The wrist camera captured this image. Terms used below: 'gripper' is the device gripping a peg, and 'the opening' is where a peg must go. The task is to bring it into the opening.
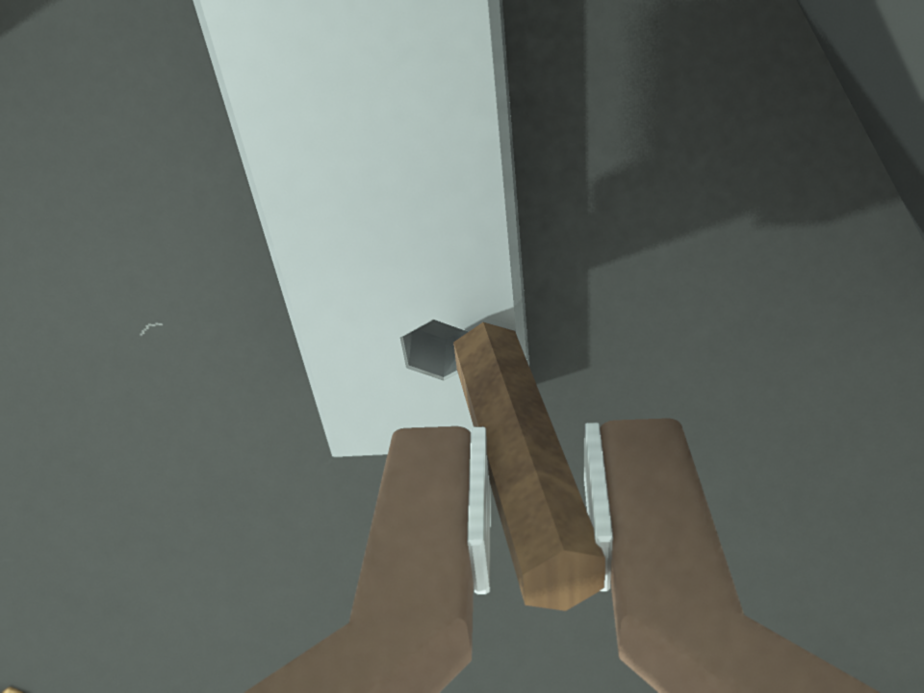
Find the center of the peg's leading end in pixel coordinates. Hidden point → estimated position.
[485, 350]
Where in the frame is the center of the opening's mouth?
[438, 350]
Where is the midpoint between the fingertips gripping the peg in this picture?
[535, 450]
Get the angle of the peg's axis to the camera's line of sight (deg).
39°
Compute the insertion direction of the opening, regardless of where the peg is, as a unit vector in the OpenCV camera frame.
[0.03, -0.66, 0.75]
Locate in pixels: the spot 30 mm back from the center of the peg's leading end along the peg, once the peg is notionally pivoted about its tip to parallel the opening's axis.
[483, 531]
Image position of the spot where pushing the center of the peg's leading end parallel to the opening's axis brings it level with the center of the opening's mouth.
[485, 344]
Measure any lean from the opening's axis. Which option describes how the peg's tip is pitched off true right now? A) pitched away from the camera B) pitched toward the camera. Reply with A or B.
A
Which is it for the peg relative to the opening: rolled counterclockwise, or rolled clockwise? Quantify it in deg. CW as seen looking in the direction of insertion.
clockwise, 1°
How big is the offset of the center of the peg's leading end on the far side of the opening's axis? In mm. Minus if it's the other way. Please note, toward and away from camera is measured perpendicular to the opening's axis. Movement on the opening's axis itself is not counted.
-1.5
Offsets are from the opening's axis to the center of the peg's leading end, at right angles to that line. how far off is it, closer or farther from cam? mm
closer, 1.5 mm
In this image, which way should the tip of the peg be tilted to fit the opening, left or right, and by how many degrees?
Right, 12 degrees
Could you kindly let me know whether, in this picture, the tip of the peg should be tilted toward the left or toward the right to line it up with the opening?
The tip should be tilted toward the right.
